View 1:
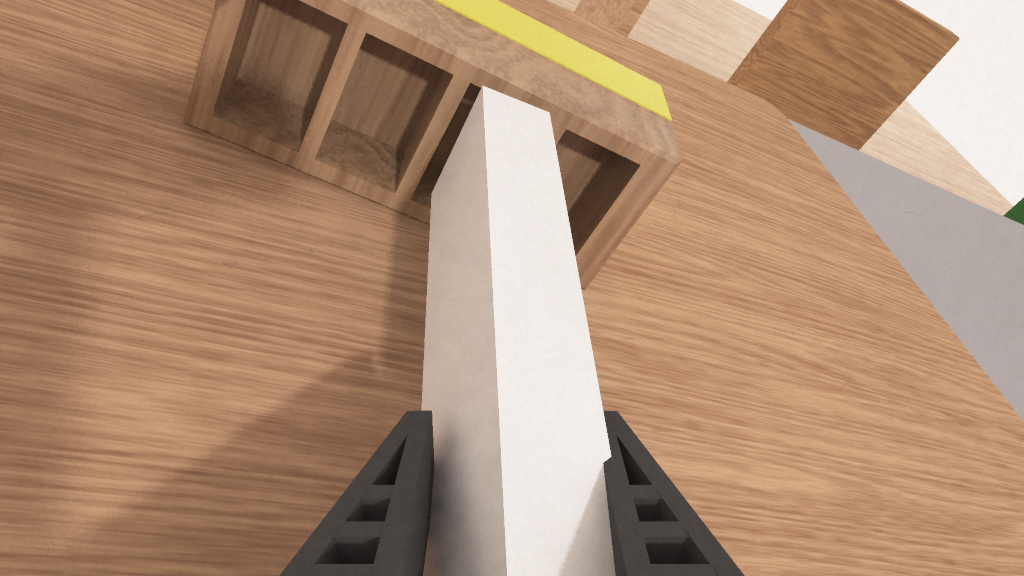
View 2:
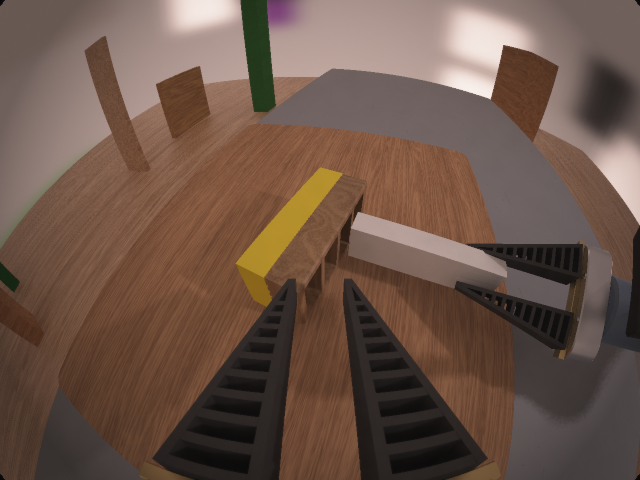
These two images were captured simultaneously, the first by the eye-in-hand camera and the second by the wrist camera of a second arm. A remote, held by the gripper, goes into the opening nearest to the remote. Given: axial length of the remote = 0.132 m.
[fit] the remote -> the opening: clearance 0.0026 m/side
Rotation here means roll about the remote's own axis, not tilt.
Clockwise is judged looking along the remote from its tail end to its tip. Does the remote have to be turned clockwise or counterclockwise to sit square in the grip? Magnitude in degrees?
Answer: 25° counterclockwise

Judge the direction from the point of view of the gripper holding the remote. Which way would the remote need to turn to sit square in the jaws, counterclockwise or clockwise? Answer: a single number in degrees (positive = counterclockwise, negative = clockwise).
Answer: 25
